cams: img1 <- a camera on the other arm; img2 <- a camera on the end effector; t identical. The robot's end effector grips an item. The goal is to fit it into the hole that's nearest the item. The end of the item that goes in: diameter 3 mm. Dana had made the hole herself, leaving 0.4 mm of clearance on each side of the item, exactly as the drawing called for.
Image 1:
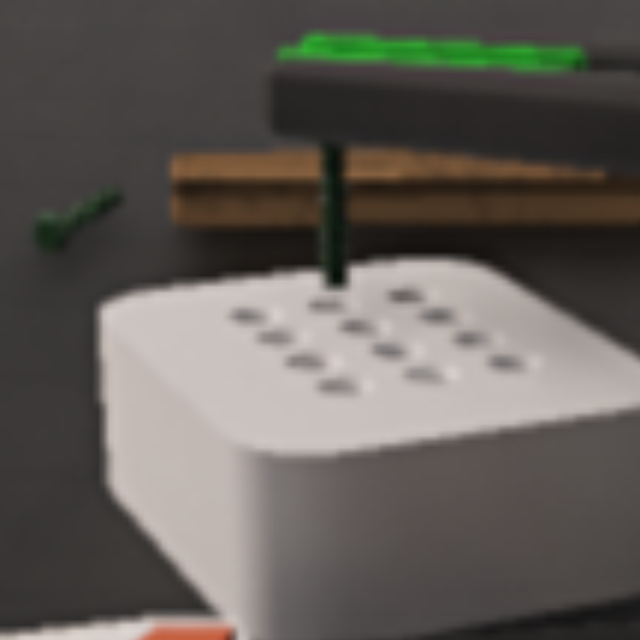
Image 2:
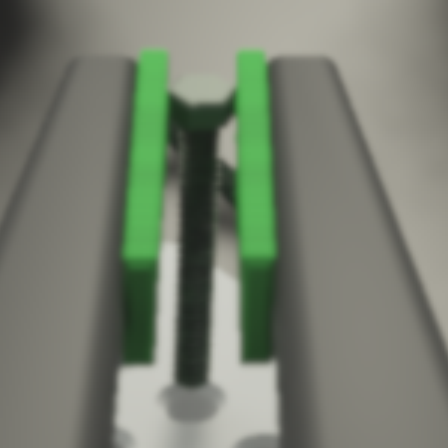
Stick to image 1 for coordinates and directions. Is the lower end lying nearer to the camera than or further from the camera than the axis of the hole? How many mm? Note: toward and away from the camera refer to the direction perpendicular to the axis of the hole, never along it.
nearer, 0.1 mm
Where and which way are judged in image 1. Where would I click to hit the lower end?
(335, 287)
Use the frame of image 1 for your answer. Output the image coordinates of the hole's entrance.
(334, 305)
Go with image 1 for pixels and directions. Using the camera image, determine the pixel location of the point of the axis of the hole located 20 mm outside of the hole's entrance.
(328, 107)
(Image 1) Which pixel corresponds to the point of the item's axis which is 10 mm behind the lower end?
(334, 188)
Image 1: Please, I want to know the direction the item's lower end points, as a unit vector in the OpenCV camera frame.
[-0.01, 0.94, 0.35]
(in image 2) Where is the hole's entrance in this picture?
(191, 400)
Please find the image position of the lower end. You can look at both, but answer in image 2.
(191, 378)
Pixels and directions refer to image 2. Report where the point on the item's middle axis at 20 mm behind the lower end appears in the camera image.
(201, 124)
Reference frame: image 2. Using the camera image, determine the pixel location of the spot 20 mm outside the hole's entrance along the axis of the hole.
(195, 146)
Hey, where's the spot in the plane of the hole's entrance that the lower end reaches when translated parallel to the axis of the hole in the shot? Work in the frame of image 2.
(191, 402)
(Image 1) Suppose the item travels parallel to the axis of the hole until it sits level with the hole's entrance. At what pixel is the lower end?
(336, 305)
